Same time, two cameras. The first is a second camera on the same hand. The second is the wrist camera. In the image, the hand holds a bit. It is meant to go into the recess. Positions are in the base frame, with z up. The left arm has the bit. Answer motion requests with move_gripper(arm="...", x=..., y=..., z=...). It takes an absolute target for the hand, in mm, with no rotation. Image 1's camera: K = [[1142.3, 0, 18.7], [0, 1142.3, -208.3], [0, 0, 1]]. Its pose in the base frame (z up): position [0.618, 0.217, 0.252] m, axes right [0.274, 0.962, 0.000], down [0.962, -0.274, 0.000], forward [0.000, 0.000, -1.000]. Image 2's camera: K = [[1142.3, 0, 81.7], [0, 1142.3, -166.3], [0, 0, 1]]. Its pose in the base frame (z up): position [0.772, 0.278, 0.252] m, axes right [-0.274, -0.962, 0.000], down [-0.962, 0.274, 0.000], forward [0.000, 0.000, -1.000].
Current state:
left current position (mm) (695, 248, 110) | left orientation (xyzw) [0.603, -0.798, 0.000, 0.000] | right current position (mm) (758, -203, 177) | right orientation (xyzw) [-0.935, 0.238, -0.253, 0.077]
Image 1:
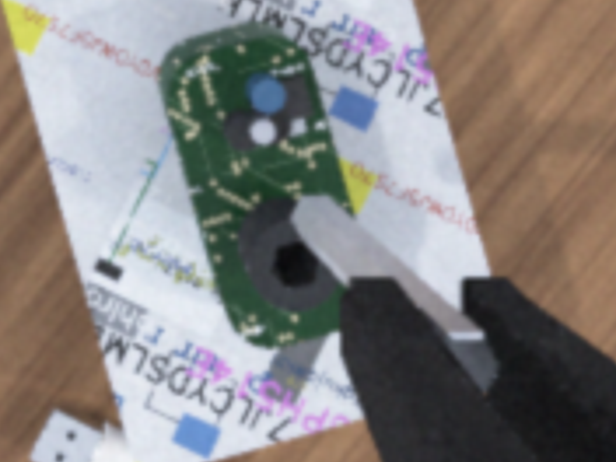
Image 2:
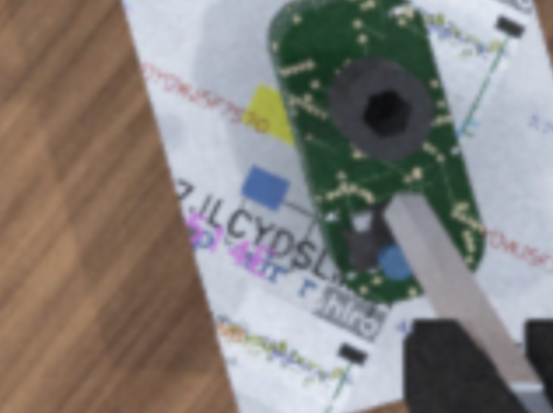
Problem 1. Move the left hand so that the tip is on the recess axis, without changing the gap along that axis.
move_gripper(arm="left", x=708, y=244, z=110)
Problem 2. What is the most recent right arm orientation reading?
[-0.935, 0.238, -0.253, 0.077]
